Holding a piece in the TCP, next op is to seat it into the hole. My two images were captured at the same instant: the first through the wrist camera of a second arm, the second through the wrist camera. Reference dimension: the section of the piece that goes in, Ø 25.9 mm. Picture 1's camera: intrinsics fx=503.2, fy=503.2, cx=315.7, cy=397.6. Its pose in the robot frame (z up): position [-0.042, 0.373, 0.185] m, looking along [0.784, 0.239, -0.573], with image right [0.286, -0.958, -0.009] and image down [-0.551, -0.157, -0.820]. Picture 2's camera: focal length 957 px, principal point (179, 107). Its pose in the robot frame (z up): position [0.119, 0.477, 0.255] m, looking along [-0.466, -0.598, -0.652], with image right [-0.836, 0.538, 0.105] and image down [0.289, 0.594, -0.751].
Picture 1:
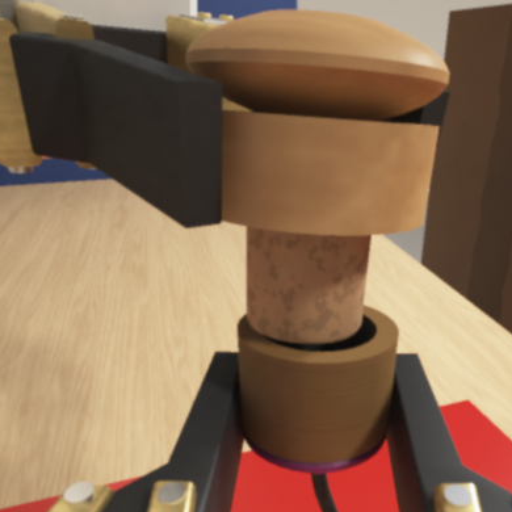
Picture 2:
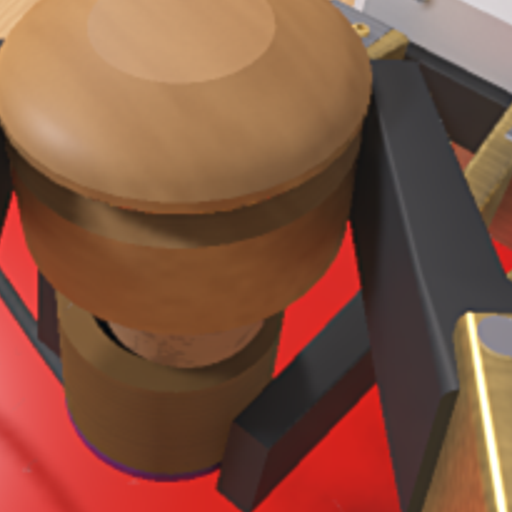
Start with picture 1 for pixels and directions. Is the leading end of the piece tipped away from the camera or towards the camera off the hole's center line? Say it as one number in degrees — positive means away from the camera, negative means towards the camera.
-2

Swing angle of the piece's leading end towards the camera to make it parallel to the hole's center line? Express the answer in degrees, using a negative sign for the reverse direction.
-2
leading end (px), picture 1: (303, 321)
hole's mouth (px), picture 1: (318, 326)
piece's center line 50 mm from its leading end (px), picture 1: (319, 56)
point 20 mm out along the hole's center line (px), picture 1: (321, 236)
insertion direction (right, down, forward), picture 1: [-0.03, 0.85, 0.52]
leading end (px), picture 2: (186, 299)
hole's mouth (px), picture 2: (171, 290)
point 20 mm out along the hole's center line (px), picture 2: (175, 206)
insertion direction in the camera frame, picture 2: [-0.04, 0.74, 0.67]
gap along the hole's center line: 1 mm
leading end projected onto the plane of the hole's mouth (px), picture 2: (185, 302)
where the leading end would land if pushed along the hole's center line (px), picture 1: (303, 325)
